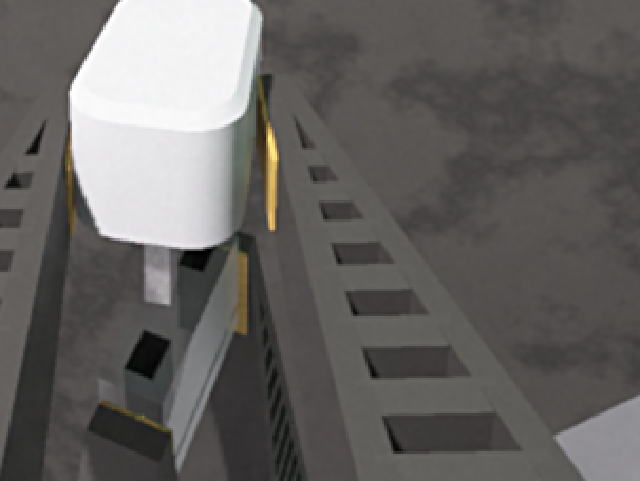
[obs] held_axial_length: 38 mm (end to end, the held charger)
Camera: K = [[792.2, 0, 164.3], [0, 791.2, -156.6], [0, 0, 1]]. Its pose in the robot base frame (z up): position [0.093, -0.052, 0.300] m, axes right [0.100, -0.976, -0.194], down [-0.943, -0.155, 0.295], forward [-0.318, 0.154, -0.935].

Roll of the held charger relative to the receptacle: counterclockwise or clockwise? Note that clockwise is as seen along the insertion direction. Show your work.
Across its leading end, its midline runs from (162, 238) to (185, 241)
Matched to the receptacle, that would run from (163, 236) to (184, 243)
So it's rolled about 13° counterclockwise
So: Counterclockwise

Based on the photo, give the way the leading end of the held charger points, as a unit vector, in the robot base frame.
[-0.99, -0.11, 0.06]

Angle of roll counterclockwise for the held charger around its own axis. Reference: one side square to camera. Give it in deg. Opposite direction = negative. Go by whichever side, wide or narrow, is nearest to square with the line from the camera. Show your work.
Across its leading end, its midline runs from (162, 238) to (185, 241)
Square to the camera, that would run from (162, 239) to (185, 239)
So it's rolled about 10° clockwise
So: -10

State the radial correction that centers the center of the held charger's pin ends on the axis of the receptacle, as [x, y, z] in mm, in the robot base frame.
[0.0, 0.2, 0.2]

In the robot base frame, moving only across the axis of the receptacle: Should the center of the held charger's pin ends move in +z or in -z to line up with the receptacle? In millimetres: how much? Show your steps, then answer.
Move right ≈ -0.2 mm, along [0.13, -0.97, -0.21]
Move away from the camera ≈ -0.2 mm, along [0.00, 0.21, -0.98]
z: -0.2 × -0.21 + -0.2 × -0.98 = 0.2 mm
So: +z, 0.2 mm

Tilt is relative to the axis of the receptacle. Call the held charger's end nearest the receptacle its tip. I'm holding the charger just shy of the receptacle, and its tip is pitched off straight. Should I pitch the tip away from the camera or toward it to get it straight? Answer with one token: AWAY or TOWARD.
AWAY

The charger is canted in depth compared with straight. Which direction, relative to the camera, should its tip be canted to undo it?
Away from the camera

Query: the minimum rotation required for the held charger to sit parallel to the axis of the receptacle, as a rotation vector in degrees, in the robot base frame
[1, -5, 1]

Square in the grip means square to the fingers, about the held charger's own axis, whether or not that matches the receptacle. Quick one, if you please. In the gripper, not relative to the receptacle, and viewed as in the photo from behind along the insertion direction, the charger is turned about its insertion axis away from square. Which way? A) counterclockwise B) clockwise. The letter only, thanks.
B

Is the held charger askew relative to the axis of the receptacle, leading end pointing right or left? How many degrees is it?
Left, 2°

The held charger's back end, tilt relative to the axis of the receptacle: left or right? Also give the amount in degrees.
Right, 2°

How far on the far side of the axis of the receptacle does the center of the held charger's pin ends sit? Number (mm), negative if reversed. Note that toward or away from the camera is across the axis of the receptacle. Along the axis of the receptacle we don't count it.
+0.2

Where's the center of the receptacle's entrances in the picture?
(174, 300)

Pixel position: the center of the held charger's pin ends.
(173, 239)

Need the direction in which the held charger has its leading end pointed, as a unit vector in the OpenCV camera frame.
[0.00, 0.97, 0.24]

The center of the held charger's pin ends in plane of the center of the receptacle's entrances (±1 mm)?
No

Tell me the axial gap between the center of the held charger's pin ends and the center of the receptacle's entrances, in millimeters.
13.4 mm

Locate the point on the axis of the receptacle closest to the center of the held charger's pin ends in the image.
(172, 240)

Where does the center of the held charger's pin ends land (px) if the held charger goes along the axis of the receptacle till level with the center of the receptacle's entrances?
(175, 299)
